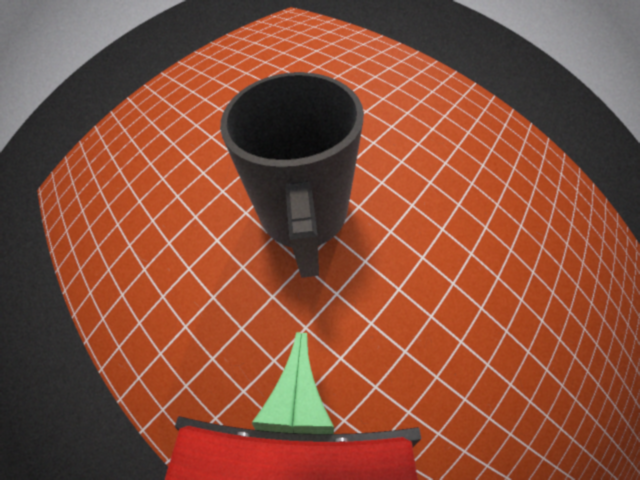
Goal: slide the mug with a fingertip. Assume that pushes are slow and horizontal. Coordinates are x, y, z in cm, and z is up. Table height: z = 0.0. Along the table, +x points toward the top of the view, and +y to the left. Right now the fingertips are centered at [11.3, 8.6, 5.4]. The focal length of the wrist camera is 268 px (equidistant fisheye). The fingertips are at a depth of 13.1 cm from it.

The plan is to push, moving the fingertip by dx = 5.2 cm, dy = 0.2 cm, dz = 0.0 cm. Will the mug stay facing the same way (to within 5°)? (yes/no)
yes
